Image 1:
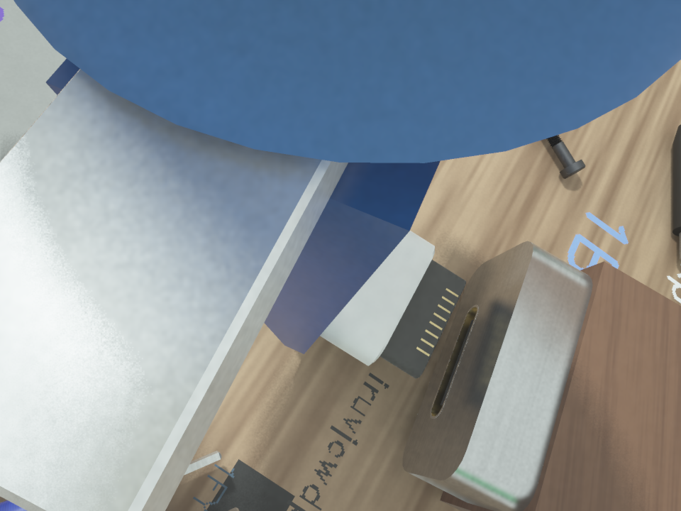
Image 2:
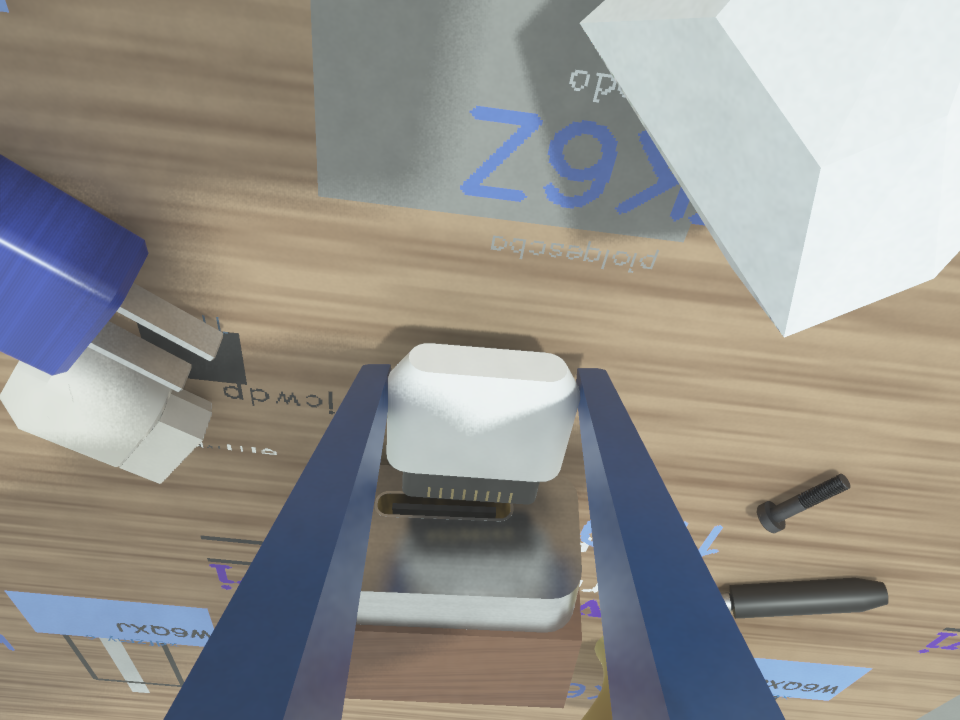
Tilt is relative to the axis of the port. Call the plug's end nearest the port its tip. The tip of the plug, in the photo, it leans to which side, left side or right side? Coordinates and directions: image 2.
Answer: left
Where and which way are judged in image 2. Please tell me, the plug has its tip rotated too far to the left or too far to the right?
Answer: Too far to the left.
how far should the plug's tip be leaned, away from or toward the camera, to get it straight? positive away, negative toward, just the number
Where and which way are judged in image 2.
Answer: +2.7°
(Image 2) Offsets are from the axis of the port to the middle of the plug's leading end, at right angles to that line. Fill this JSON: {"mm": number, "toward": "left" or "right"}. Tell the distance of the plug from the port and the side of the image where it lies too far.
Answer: {"mm": 5.5, "toward": "right"}
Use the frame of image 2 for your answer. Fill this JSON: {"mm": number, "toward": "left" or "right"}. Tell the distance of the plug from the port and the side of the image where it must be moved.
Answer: {"mm": 5.5, "toward": "left"}
